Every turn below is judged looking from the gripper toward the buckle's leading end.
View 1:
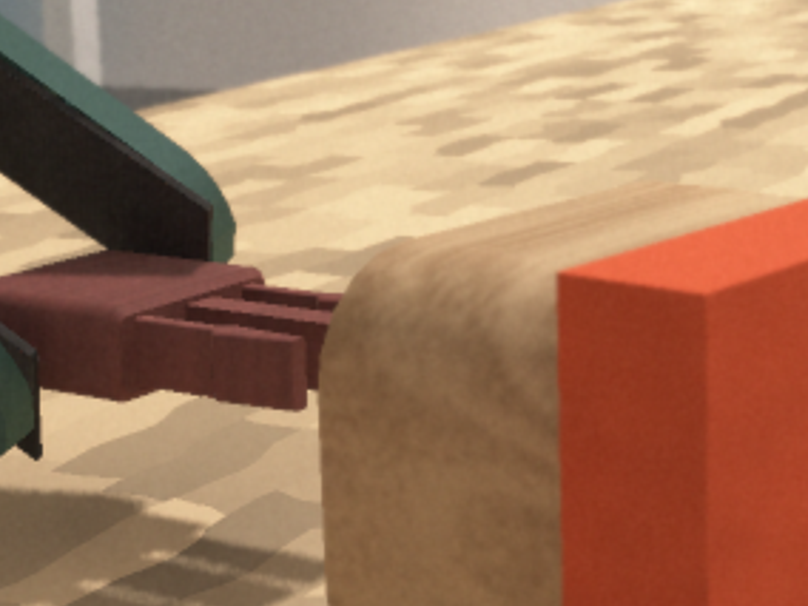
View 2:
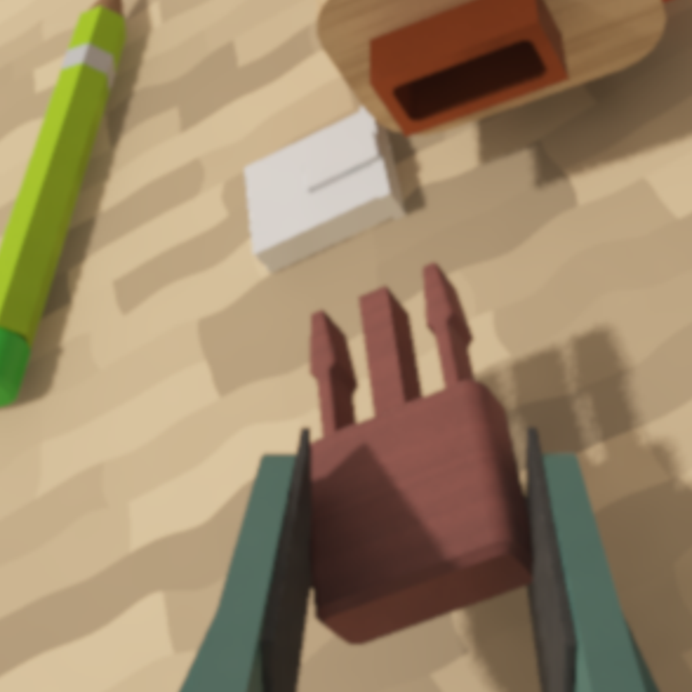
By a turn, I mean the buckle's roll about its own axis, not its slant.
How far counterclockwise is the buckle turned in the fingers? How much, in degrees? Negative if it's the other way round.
+26
